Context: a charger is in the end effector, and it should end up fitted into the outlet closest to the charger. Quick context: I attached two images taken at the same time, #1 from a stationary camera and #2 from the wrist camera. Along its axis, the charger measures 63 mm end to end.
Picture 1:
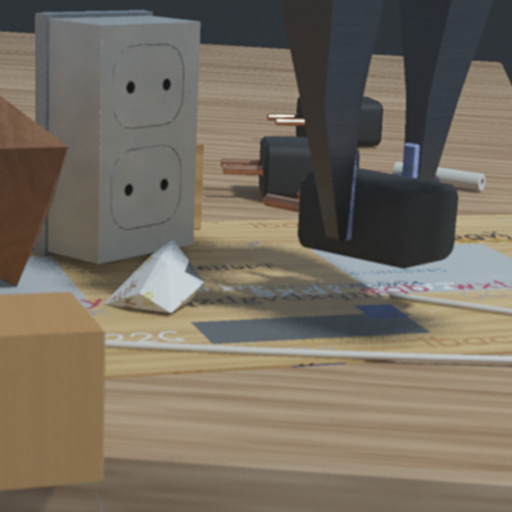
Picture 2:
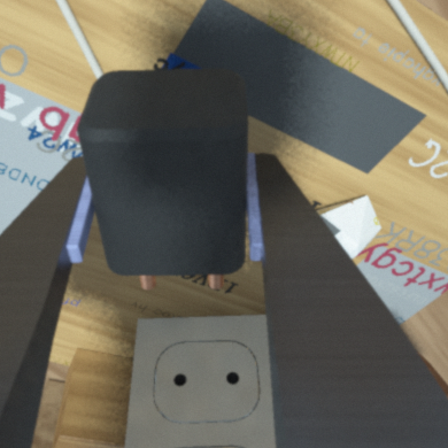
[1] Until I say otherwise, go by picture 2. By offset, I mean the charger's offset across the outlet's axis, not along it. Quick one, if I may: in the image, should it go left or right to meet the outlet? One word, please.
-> right

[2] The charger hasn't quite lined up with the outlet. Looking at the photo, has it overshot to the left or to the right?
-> It has overshot to the left.

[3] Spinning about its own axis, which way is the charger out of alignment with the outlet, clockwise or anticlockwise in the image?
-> It's out clockwise.

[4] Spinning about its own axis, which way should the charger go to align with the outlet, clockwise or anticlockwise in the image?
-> It should go anticlockwise.

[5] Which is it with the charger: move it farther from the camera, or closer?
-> Move it farther from the camera, 4.6 mm.

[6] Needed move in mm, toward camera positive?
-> -4.6 mm
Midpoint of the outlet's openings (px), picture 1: (146, 187)
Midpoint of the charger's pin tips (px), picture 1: (283, 197)
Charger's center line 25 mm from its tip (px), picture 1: (340, 208)
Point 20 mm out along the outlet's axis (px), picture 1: (186, 195)
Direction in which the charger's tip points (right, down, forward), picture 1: [-0.81, -0.19, 0.56]
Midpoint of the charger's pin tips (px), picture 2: (182, 284)
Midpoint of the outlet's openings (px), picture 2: (206, 379)
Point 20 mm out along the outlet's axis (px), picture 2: (204, 348)
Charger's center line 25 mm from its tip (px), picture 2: (176, 222)
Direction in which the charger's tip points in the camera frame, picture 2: [0.03, 0.79, 0.61]
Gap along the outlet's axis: 61.4 mm
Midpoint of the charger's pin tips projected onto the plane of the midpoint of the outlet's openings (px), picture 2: (192, 393)
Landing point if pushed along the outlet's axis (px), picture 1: (156, 172)
